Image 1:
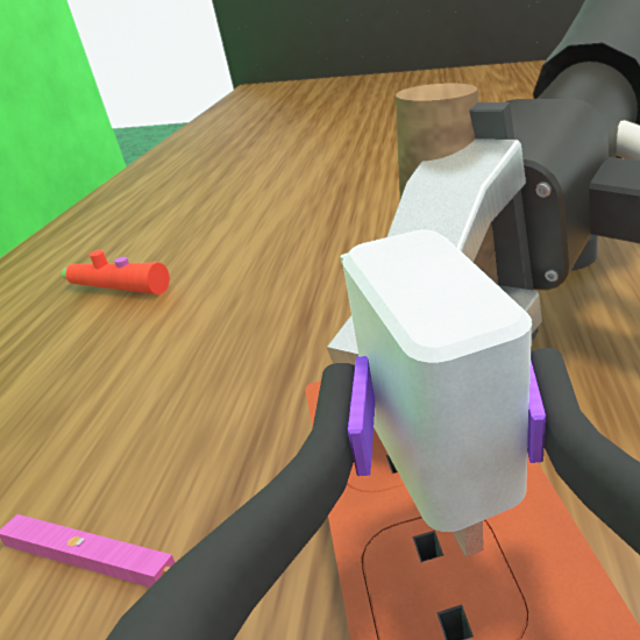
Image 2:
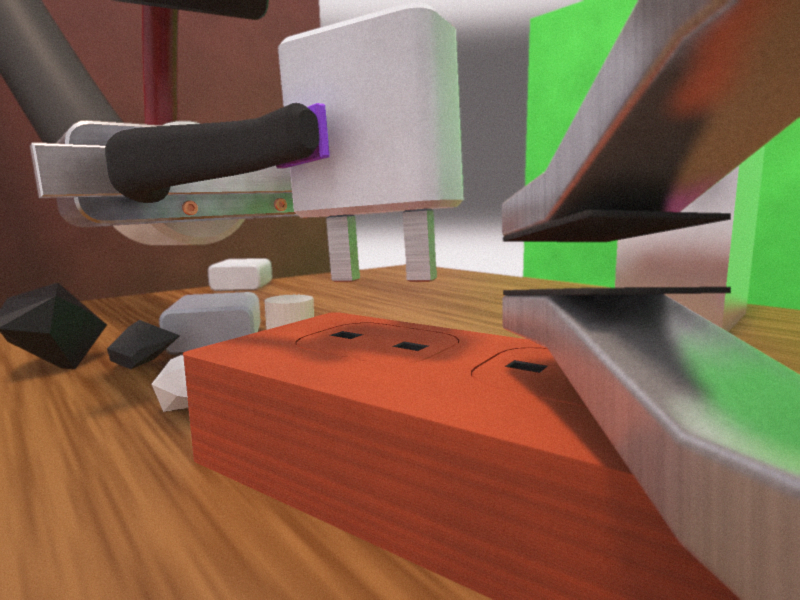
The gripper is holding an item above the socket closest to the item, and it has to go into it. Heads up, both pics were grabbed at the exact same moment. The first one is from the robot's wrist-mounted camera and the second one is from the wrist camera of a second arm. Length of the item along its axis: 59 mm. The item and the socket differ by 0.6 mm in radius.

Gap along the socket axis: 17 mm
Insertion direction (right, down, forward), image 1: [0.07, 0.84, 0.53]
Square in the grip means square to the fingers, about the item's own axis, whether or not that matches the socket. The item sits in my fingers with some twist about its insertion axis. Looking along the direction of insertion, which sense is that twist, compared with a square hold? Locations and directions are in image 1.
Counterclockwise
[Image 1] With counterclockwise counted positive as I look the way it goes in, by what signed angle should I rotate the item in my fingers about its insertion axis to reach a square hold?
-22°
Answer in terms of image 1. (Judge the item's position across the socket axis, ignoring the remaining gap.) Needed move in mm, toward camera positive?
6 mm
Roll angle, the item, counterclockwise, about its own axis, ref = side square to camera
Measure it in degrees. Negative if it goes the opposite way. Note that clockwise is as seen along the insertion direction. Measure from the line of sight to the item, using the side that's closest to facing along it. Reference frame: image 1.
21
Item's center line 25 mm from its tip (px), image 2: (375, 180)
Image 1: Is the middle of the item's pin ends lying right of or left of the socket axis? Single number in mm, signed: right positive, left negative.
3
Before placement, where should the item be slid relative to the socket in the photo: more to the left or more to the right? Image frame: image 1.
It should be slid more to the left.
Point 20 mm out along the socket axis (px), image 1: (433, 523)
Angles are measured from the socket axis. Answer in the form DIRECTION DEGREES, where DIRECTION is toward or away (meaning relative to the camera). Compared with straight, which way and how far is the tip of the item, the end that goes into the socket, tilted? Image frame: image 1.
away 3
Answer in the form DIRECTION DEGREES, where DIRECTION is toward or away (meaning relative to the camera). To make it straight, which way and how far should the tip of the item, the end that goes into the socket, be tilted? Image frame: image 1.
toward 3
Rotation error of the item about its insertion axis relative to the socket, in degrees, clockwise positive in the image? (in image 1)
-8
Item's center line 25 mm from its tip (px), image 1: (439, 425)
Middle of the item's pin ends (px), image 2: (382, 281)
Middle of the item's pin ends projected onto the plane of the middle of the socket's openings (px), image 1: (451, 557)
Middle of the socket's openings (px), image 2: (377, 340)
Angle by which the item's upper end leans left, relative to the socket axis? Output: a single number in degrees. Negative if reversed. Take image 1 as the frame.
-1
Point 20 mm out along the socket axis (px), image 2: (375, 267)
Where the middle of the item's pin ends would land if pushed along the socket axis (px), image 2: (384, 347)
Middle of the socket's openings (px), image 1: (440, 582)
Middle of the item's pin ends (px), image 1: (446, 506)
